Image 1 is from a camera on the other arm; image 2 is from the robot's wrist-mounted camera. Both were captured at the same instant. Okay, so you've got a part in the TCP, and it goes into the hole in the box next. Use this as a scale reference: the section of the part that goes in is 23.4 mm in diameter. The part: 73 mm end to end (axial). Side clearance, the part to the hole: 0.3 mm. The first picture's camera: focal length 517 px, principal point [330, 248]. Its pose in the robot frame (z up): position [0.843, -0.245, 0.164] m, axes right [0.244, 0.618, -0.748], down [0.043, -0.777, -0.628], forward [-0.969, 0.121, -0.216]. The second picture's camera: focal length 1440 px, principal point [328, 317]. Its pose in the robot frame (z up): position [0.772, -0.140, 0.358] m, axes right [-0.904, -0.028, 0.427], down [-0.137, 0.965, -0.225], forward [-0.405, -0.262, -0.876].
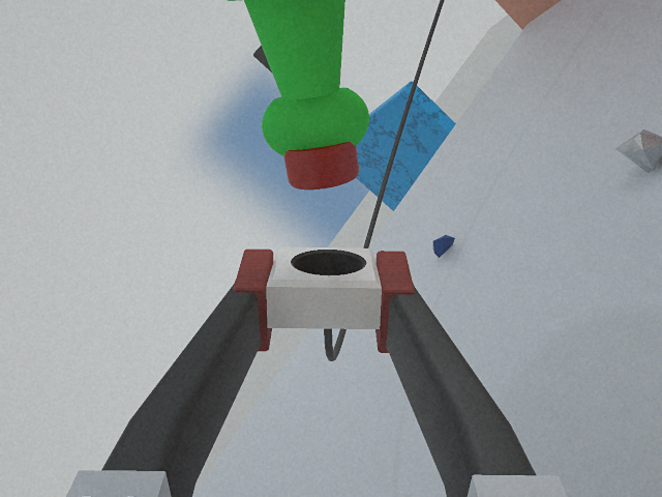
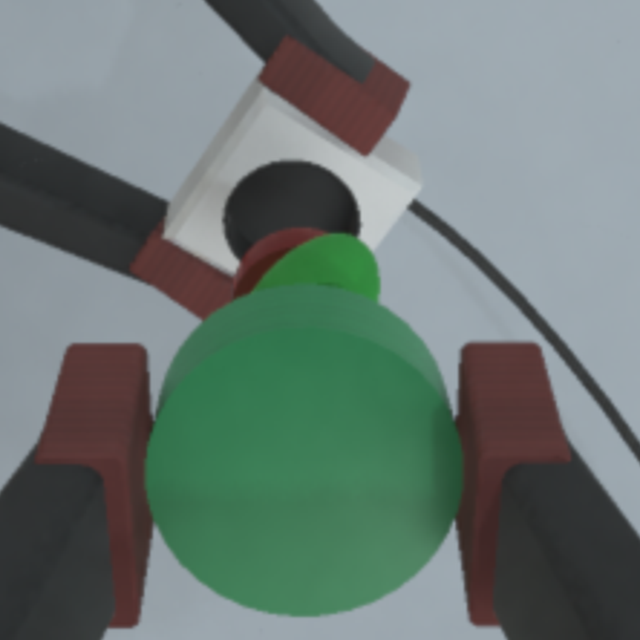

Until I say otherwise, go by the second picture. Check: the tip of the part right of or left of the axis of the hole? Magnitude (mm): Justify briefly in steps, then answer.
Tip at [301, 292], hole at [291, 223]
Gap along the axis ≈ 28.5 mm
Pushed straight in, it lands at [301, 218]
Its miss has a component of 9.9 px right
Scale that way ≈ 5.34 px/mm
Offset = 9.9 / 5.34 = 1.9 mm
Answer: right, 1.9 mm
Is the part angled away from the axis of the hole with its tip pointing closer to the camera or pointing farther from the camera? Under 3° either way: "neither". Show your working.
Tip at [301, 292]
50 mm back along its center line: [303, 406]
If it were straight, that would be at [298, 464]
The difference has a component of 54.6 px closer to the camera
At about 5.97 px/mm, that's 54.6 / 5.97 = 9.1 mm
Its back end leans asin(9.1 / 50) = 10° that way, so its tip points farther from the camera
Answer: farther
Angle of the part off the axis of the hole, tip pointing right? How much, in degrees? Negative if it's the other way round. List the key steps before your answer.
Tip at [301, 292]
50 mm back along its center line: [303, 406]
If it were straight, that would be at [298, 464]
The difference has a component of 3.2 px right
At about 7.22 px/mm, that's 3.2 / 7.22 = 0.4 mm
Its back end leans asin(0.4 / 50) = 0° that way
Answer: 0
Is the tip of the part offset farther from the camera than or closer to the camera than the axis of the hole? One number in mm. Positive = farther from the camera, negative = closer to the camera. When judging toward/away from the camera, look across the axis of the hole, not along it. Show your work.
The second picture: tip at [301, 292], hole at [291, 223]
The first picture: tip at [324, 178], hole at [328, 261]
Let g be the gap along the axis, d the offset away from the second picture's camera, and s the offset to the right in the second picture
s ≈ 1.9 mm
In the second picture it looks 11.6 mm out along the axis: 0.44 g + 0.9 d - 0.01 s = 11.6
In the first picture it looks 27.1 mm out along the axis: 0.94 g + 0.18 d + 0.29 s = 27.1
Solving: g = 28.4 mm, d = -1.0 mm
Answer: -1.0
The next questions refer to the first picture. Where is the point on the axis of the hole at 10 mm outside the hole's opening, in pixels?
[329, 233]
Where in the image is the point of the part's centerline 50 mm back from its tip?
[298, 12]
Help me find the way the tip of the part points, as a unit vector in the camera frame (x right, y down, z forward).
[0.14, 0.90, 0.40]
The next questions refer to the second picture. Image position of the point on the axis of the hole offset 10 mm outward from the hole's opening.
[291, 247]
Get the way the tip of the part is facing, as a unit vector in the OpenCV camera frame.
[-0.02, -0.33, 0.94]
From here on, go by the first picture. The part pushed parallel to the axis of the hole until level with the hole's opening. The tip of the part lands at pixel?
[323, 260]
